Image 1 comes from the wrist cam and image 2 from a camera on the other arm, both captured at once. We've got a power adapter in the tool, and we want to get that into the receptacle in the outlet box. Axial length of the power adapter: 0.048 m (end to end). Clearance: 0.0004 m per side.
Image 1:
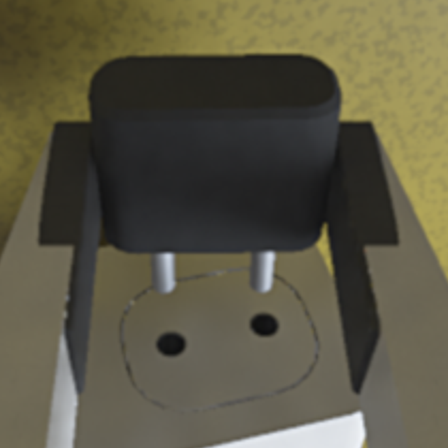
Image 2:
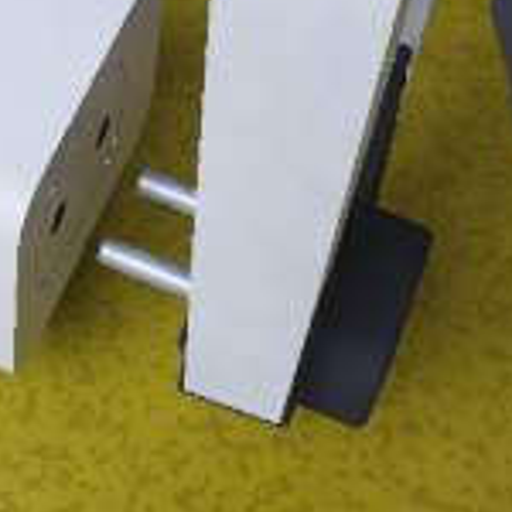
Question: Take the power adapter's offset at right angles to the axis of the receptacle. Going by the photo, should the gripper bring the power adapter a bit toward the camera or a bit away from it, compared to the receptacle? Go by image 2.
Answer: A bit toward the camera, 5.1 mm.
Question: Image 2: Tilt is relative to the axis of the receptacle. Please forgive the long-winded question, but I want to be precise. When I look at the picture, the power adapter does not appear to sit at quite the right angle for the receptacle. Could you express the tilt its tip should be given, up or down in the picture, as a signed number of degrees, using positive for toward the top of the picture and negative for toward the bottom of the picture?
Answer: -2°
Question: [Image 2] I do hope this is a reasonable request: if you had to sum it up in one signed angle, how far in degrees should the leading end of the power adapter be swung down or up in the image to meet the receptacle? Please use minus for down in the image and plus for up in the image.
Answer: -2°
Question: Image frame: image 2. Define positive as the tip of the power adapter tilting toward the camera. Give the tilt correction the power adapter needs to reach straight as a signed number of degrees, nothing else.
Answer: -3
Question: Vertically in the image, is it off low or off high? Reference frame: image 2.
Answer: Low
